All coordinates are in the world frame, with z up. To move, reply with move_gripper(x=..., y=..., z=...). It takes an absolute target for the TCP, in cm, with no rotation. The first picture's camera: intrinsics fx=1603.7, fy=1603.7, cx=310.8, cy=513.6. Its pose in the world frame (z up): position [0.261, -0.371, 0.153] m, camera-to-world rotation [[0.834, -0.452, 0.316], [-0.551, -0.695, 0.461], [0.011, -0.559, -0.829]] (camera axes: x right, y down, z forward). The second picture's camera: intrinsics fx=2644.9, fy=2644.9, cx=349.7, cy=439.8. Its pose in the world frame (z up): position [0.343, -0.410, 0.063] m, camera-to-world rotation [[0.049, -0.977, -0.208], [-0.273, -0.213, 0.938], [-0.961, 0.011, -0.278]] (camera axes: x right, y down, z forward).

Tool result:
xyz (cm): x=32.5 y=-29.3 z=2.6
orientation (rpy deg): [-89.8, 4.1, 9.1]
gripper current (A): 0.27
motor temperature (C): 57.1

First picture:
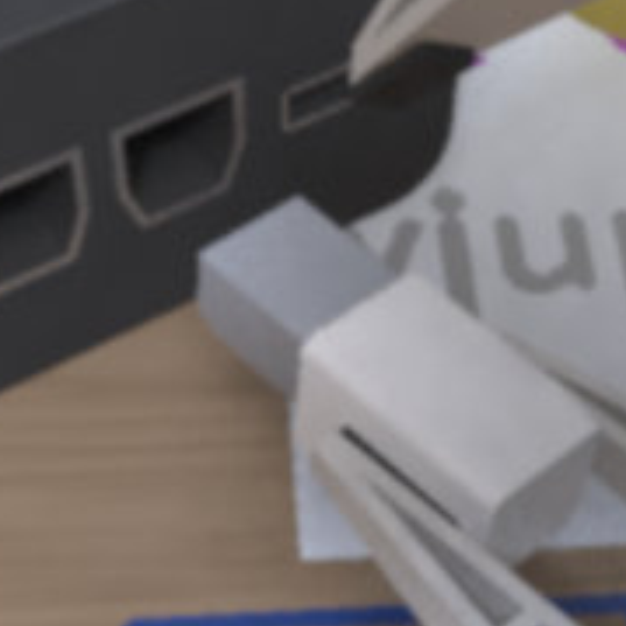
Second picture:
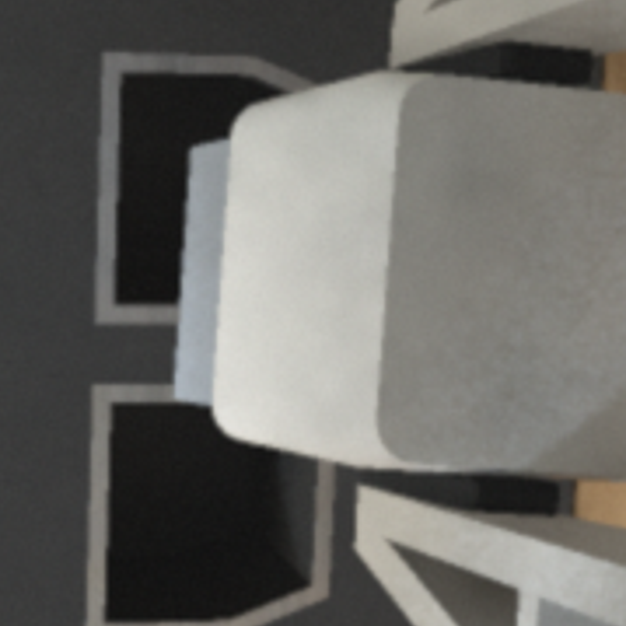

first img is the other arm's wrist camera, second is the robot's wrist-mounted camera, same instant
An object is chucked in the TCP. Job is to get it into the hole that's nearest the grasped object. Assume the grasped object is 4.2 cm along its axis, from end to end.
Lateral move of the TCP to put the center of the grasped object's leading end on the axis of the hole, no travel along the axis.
move_gripper(x=32.8, y=-29.3, z=2.6)
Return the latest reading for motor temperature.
57.1 C
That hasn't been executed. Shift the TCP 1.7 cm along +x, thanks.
move_gripper(x=34.2, y=-29.3, z=2.6)
